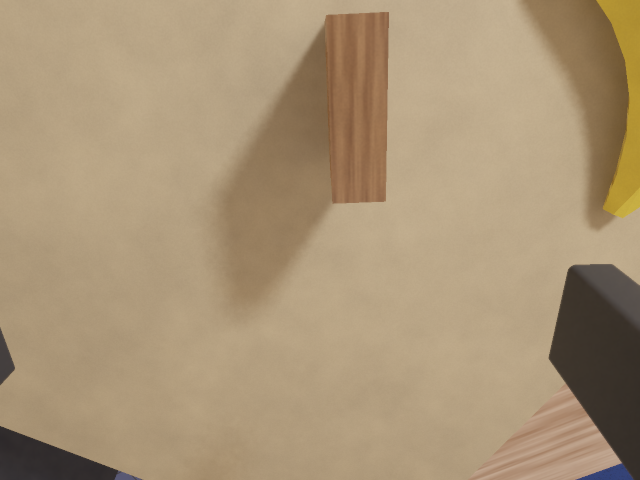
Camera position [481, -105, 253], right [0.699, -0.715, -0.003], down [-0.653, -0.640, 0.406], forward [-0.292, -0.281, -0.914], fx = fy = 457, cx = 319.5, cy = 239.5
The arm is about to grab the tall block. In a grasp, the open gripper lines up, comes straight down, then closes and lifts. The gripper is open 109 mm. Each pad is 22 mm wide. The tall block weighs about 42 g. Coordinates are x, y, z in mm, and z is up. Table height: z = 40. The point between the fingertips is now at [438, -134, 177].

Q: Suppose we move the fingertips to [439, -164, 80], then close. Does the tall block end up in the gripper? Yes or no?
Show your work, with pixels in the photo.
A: Open fingertips: [220, 229] and [487, 224]
Their height above the table: 40 mm
Way in: clear.
Between the pads: nothing. They close 10 mm to the side of it.
Answer: No
